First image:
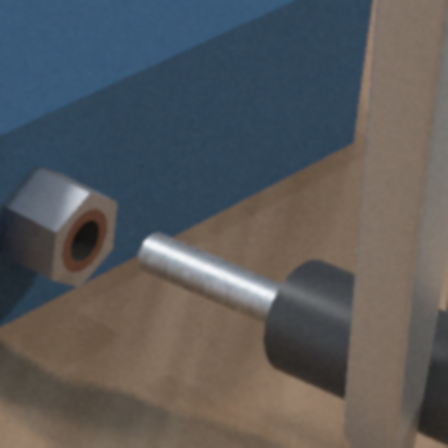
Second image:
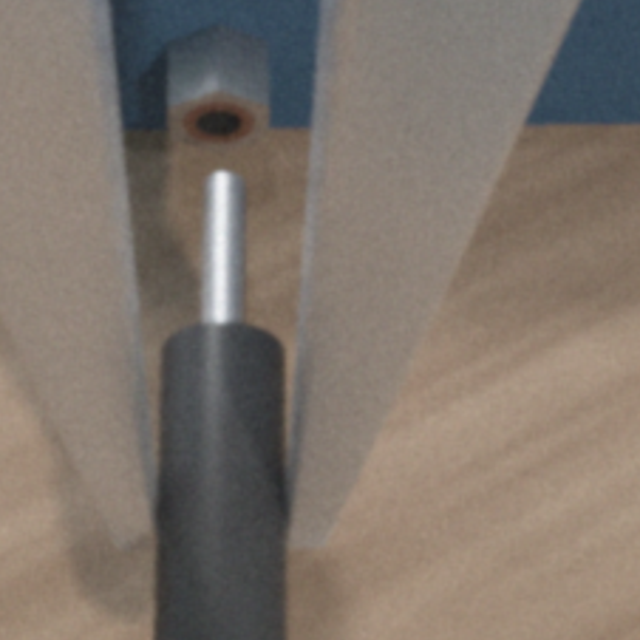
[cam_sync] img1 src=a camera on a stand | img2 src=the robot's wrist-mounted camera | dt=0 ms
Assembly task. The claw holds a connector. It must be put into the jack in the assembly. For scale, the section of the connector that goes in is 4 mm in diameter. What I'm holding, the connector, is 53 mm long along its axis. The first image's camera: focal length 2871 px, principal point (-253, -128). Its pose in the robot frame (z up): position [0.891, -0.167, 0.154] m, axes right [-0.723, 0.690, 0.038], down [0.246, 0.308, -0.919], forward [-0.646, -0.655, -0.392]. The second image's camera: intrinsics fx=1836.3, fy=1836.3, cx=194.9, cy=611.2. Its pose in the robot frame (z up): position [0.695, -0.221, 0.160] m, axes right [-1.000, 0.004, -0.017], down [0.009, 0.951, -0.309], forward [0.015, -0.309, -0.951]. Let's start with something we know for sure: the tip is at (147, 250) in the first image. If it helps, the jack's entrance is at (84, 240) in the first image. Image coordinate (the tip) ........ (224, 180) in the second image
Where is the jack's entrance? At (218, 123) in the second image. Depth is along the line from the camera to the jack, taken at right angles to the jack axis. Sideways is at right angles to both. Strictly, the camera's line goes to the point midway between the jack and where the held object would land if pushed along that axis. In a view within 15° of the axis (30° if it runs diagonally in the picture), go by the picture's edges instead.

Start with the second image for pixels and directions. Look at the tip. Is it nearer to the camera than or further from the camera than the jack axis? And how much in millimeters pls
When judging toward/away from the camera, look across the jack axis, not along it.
Nearer, 2.0 mm
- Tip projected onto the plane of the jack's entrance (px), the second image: (224, 110)
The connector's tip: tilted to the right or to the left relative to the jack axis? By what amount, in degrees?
Right, 1.0 degrees
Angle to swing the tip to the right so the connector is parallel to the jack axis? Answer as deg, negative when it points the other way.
-1.0
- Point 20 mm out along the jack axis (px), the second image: (220, 318)
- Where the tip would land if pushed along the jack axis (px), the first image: (89, 221)
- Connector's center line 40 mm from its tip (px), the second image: (220, 588)
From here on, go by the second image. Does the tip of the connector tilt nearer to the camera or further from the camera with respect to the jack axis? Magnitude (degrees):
Further, 4.5 degrees
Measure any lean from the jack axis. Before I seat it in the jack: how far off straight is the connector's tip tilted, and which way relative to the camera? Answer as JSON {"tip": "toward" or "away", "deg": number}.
{"tip": "away", "deg": 4.5}
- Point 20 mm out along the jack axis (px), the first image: (249, 325)
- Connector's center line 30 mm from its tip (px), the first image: (410, 362)
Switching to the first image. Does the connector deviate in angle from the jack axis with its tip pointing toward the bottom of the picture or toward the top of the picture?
Down
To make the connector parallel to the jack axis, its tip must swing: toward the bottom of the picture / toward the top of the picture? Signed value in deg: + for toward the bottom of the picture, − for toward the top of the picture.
-3.1
